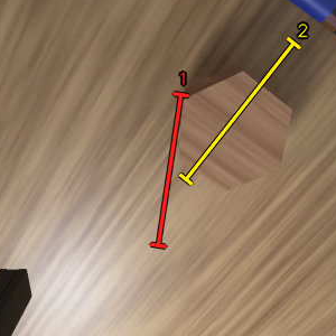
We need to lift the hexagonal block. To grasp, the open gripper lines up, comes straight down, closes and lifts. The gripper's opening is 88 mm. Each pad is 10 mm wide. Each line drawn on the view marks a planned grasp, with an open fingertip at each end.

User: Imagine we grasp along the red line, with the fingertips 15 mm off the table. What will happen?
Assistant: A finger hits the hexagonal block on the way in.
